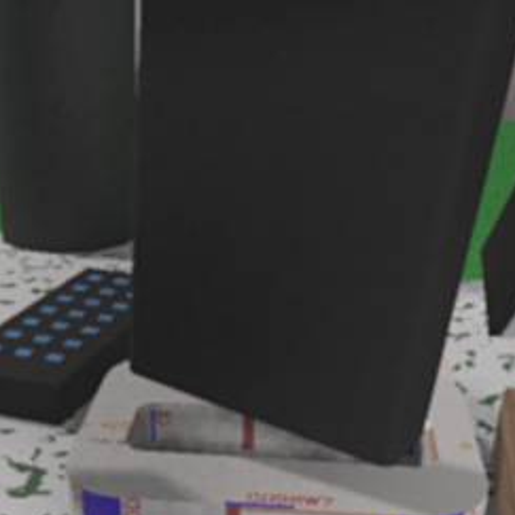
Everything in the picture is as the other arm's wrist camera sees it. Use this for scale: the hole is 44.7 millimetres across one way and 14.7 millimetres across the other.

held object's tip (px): (271, 400)
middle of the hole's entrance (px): (280, 432)
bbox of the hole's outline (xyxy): [128, 403, 434, 465]
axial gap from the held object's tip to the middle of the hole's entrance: 6.9 mm
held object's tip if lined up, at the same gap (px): (283, 391)
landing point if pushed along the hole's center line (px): (269, 441)
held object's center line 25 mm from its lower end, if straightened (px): (279, 228)

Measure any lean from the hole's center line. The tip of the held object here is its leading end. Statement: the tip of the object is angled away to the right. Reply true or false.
false

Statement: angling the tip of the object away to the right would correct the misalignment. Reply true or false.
true

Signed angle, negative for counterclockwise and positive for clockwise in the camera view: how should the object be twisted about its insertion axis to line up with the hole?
-25.8°

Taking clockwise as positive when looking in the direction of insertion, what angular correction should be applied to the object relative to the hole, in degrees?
-25.8°

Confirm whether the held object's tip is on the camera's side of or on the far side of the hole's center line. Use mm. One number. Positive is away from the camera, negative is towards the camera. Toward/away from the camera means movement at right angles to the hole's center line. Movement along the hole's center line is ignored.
-3.0

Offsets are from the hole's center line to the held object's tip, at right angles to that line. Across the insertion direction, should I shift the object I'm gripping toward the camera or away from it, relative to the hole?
I should shift it away from the camera.

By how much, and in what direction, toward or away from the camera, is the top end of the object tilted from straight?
2.6° toward the camera

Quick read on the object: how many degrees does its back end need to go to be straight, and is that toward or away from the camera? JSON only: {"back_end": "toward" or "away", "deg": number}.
{"back_end": "away", "deg": 2.6}
